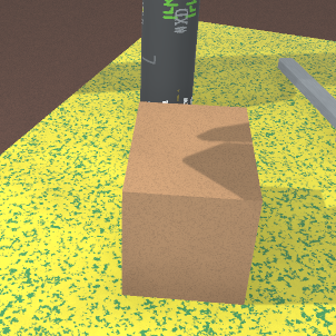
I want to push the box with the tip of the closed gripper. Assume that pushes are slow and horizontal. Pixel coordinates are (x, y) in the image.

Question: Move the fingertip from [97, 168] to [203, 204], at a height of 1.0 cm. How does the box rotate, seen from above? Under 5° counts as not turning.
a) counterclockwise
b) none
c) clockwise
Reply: c
